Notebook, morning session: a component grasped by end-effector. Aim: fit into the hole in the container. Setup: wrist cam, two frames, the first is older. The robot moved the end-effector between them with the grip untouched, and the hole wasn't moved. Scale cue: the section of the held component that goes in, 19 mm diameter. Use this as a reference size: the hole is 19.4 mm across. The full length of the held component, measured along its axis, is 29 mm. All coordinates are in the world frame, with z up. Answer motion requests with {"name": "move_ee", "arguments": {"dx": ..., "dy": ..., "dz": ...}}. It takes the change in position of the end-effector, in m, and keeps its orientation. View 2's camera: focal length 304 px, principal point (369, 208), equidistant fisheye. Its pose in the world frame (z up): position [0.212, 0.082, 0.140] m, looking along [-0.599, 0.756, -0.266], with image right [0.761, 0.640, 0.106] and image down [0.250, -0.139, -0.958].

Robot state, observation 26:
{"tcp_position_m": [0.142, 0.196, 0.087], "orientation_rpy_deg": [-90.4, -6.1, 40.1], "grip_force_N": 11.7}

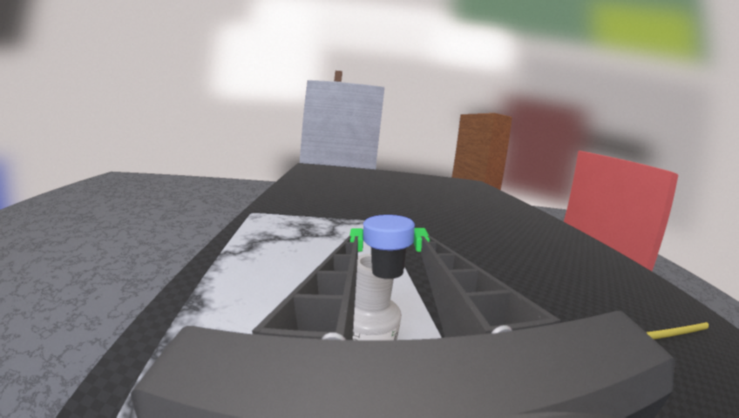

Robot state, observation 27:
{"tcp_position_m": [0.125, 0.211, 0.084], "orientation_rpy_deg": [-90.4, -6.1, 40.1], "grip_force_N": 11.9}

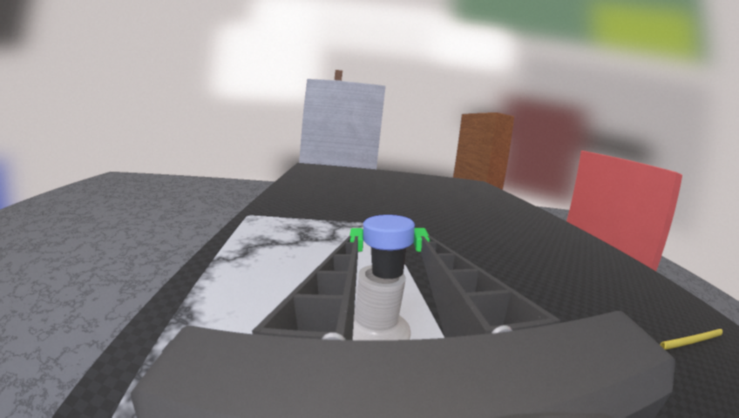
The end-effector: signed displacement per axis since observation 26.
[-0.017, 0.015, -0.003]
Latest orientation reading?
[-90.4, -6.1, 40.1]
